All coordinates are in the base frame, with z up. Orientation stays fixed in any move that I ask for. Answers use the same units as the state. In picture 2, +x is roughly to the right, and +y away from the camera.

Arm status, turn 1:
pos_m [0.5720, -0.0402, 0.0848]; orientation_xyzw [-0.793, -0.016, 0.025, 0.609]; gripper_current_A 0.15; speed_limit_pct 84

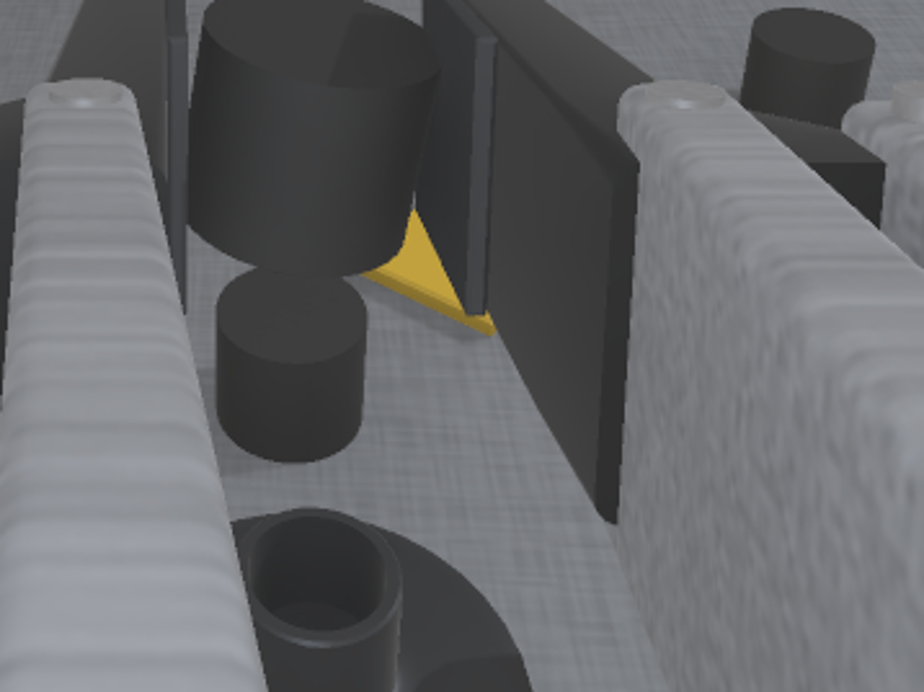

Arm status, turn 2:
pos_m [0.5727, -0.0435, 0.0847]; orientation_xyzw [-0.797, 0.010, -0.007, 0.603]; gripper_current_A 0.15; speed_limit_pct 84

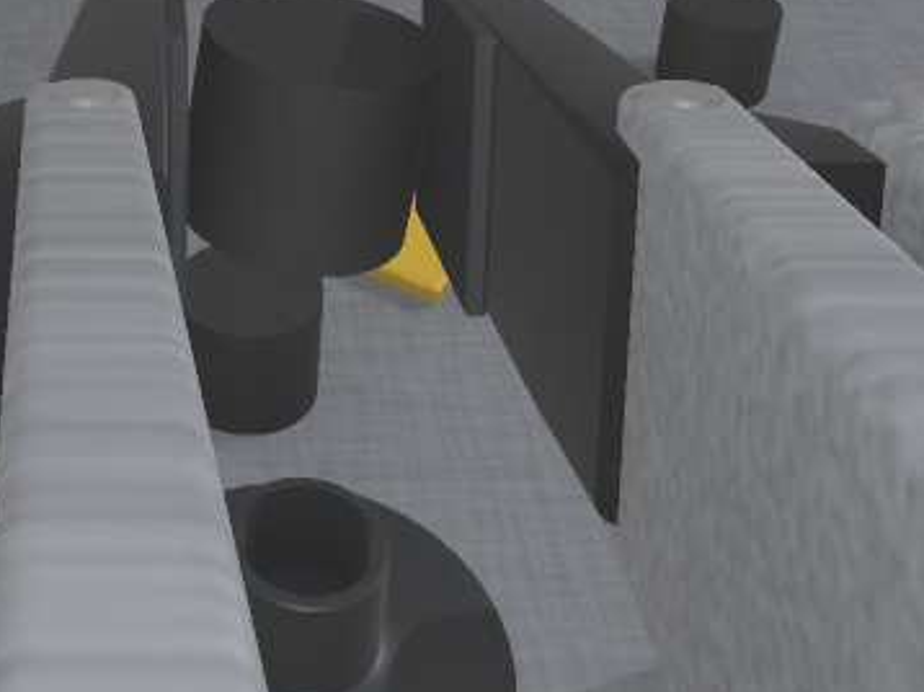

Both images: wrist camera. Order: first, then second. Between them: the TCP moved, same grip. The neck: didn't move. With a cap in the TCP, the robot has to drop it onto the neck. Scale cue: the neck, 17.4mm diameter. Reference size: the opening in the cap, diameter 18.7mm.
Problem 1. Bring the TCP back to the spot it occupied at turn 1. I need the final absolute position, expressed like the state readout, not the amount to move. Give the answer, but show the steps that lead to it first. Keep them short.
Now at [0.5727, -0.0435, 0.0847]
Move by [-0.0007, 0.0033, 0.0001]
x: 0.5727 - 0.0007 = 0.5720
y: -0.0435 + 0.0033 = -0.0402
z: 0.0847 + 0.0001 = 0.0848
Answer: [0.5720, -0.0402, 0.0848]

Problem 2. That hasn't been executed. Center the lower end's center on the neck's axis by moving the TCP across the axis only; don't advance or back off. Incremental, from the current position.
[0.0030, -0.0036, 0.0000]

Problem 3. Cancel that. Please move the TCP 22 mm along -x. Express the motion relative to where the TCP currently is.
[-0.0220, 0.0000, 0.0000]
